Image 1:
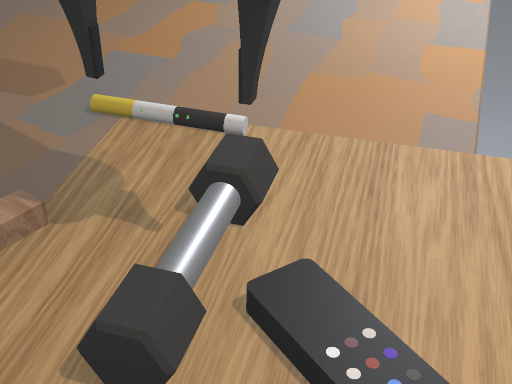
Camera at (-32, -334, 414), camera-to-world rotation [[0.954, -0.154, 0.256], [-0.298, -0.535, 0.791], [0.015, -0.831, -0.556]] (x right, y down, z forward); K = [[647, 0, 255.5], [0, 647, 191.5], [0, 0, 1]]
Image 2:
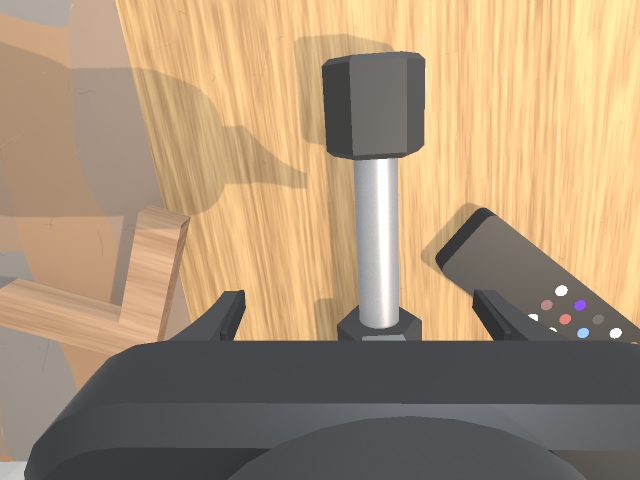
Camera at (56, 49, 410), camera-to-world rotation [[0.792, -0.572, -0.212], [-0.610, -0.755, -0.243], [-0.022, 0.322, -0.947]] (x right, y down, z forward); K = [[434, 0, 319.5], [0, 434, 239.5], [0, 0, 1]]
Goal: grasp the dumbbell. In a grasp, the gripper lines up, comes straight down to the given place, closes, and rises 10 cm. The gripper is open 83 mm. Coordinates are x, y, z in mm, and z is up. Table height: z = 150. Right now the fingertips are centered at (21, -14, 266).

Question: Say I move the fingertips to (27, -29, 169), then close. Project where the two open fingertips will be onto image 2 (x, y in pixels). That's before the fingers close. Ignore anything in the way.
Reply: (300, 235) and (443, 235)

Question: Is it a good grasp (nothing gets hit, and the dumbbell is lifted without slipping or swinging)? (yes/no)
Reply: yes
